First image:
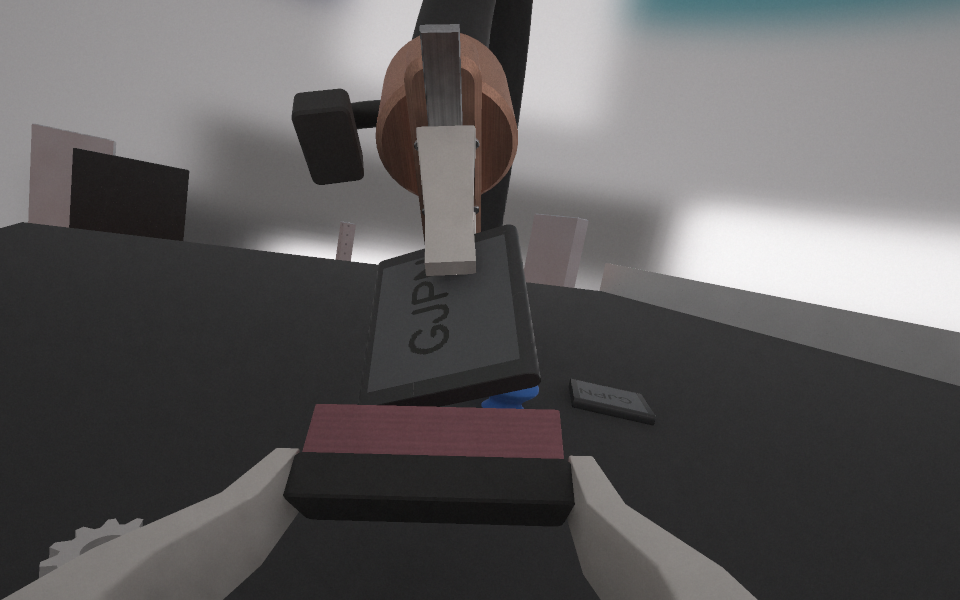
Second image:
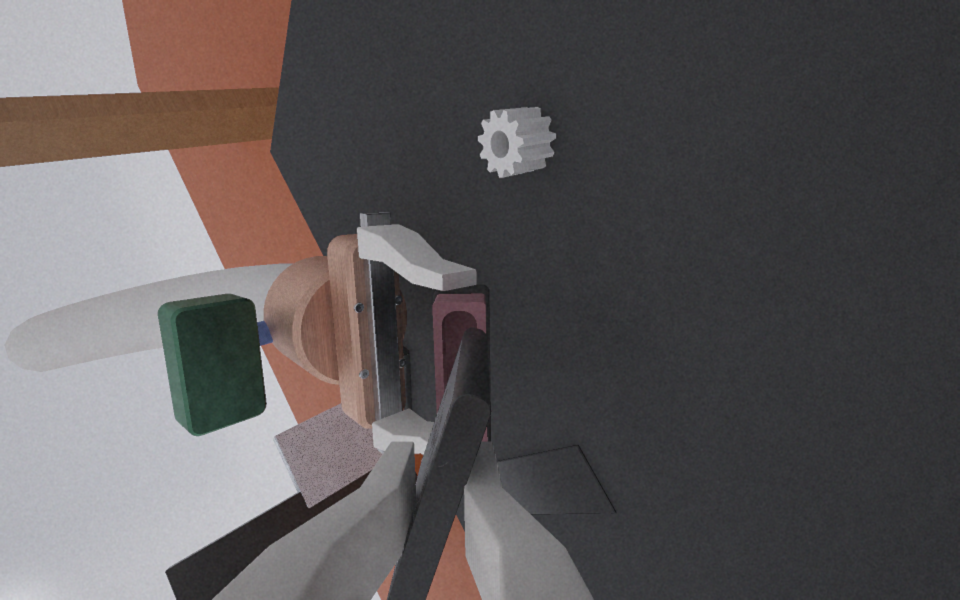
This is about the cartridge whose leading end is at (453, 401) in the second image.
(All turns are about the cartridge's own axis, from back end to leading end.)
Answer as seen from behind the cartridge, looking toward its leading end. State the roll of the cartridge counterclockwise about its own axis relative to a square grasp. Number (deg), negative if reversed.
-19

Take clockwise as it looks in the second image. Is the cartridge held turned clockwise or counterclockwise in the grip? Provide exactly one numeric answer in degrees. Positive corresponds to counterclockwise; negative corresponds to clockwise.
-19

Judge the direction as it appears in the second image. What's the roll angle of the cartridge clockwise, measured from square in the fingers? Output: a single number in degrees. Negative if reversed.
19

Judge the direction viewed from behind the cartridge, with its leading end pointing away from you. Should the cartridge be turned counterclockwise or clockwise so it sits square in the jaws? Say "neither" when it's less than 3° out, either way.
counterclockwise
